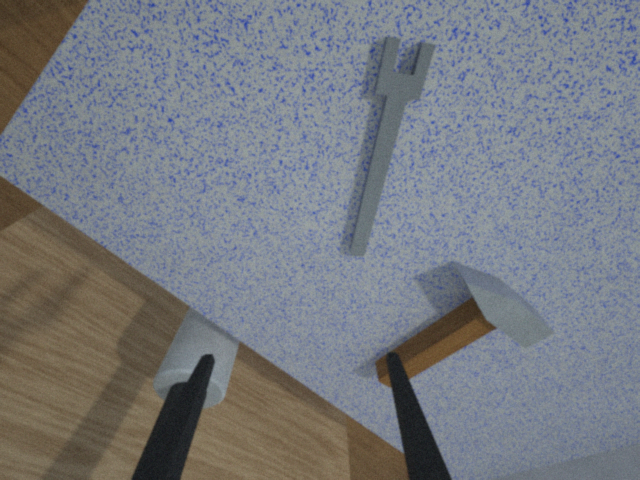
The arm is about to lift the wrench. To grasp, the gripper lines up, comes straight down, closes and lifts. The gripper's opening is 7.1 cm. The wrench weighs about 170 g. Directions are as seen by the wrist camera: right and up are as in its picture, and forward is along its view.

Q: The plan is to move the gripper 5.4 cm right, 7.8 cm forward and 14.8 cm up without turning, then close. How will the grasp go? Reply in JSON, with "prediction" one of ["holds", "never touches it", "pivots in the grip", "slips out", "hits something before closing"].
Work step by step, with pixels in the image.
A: Open fingertips: (335, 93) and (440, 91)
Their height above the table: 0.4 cm
Way in: clear.
The fingers overlap it by 0.4 cm from their tips.
Width at the pads: 3.0 cm
Once gripped, the pads press on it head-on.
Weight: about 170 g
Center of mass: (380, 158), 4.6 cm horizontally from the middle of where it's gripped
The pads can hold that.
Answer: {"prediction": "holds"}

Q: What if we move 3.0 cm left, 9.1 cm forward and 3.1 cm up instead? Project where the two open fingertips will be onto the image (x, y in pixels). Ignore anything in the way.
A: (218, 263) and (316, 262)

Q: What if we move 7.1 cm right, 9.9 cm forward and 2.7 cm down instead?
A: (356, 340) and (452, 339)
